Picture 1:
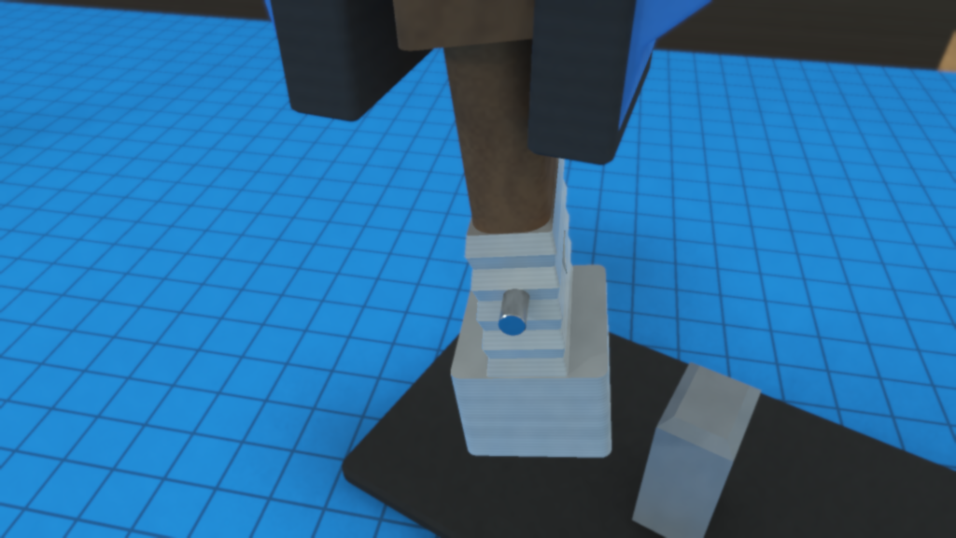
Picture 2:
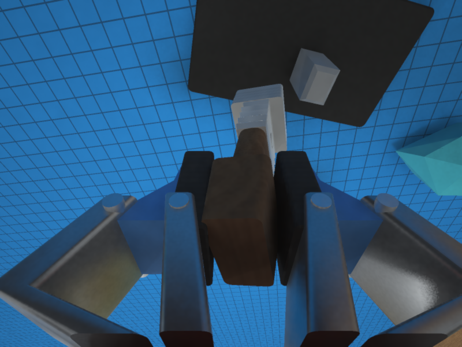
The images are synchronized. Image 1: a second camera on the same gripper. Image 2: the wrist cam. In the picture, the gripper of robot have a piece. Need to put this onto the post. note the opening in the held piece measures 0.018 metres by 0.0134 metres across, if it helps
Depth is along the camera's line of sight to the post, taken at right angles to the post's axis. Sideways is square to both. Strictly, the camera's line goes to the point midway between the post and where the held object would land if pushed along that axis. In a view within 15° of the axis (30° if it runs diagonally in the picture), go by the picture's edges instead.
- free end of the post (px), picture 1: [712, 400]
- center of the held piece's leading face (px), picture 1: [543, 393]
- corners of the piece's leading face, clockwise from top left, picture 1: [488, 341], [608, 339], [611, 458], [466, 456]
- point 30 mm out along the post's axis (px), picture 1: [758, 262]
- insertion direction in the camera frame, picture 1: [0.00, 0.77, 0.63]
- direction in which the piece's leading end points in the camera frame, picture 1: [0.14, 0.81, 0.56]
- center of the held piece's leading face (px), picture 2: [262, 113]
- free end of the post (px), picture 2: [320, 87]
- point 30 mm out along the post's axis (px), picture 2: [341, 116]
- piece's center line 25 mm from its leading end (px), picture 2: [258, 138]
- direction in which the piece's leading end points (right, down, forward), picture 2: [0.16, -0.62, 0.77]
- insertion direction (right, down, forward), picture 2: [0.00, -0.65, 0.76]
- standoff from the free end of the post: 4 mm
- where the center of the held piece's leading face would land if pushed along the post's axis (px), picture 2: [261, 110]
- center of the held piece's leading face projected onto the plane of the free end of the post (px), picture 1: [541, 408]
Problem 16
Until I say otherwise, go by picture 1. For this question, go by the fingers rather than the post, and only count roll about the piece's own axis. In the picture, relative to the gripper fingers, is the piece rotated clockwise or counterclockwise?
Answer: It's rotated counterclockwise.
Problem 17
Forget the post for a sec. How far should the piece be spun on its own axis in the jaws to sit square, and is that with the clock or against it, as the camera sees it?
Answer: 11.9 degrees with the clock
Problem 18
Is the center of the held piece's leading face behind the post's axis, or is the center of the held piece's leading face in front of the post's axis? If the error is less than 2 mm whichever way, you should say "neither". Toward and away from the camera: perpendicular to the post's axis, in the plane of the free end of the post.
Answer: in front
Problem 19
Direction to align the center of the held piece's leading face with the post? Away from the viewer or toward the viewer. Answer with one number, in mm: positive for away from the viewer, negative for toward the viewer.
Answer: 11
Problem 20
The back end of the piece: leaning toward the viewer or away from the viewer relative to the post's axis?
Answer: away
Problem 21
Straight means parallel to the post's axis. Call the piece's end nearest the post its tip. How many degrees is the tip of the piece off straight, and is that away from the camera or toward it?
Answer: 1.9°, toward the camera
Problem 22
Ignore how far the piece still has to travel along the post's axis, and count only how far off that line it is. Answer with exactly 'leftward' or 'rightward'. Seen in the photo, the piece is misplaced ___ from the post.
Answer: leftward
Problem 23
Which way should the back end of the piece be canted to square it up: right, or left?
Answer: It should be canted right.
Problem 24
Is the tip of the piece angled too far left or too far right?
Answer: Too far right
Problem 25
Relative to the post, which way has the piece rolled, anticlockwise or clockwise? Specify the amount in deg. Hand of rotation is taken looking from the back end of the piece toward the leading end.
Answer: 24.4° anticlockwise
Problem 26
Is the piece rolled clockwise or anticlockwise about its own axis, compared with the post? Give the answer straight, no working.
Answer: anticlockwise
